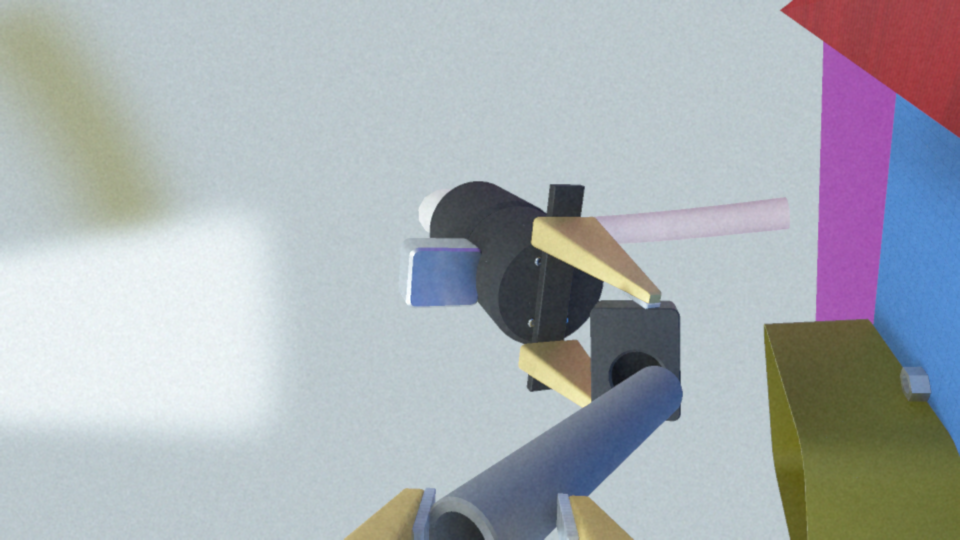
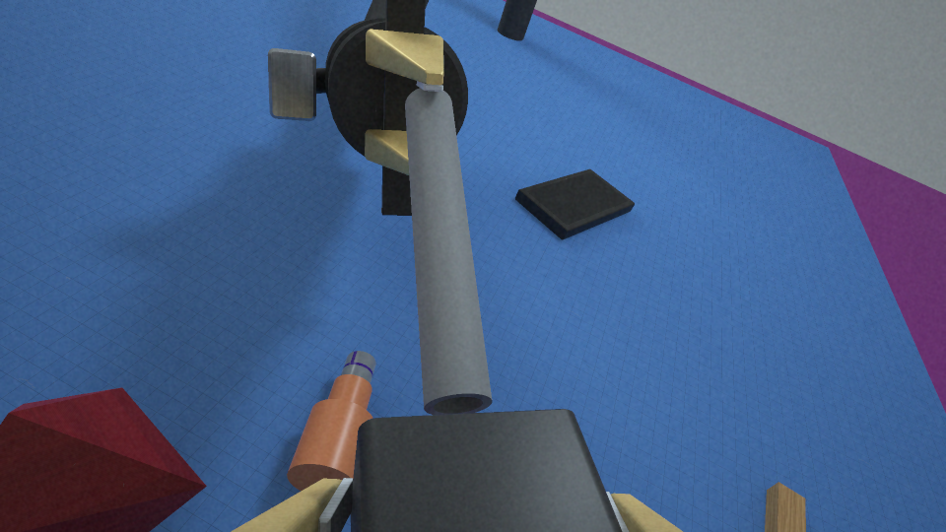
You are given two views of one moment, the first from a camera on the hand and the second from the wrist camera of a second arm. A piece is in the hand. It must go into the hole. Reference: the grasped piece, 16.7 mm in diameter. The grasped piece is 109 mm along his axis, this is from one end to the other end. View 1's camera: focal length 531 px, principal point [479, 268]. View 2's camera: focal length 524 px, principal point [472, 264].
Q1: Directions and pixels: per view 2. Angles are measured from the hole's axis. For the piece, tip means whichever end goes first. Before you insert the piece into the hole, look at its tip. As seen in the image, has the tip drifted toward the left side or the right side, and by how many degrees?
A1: The left side, 6 degrees
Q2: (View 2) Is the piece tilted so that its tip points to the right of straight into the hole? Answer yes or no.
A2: no
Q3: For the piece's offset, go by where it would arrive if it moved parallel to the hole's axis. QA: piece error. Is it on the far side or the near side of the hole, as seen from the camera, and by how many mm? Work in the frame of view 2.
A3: Far side, 6.0 mm
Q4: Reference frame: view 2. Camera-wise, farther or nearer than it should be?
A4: Farther
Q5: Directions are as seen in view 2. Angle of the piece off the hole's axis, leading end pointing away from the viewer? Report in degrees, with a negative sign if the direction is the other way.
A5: 18
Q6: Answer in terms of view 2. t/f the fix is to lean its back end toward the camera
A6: false
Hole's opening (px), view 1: [637, 377]
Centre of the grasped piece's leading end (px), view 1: [657, 390]
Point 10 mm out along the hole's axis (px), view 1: [637, 384]
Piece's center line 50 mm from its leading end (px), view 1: [597, 437]
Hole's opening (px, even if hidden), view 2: [482, 461]
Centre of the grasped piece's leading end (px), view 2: [458, 405]
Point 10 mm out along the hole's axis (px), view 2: [473, 420]
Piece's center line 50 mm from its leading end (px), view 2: [441, 238]
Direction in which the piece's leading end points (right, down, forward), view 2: [0.11, 0.84, -0.54]
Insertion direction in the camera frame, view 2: [0.19, 0.62, -0.76]
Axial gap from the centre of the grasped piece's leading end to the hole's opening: 19.1 mm
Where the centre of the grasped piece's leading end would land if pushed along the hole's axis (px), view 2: [473, 478]
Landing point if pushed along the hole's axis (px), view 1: [655, 376]
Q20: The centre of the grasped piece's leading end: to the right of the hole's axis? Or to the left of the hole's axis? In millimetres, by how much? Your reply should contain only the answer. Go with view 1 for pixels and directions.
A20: Right, 6.5 mm
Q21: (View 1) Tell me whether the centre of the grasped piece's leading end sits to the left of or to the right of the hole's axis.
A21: Right
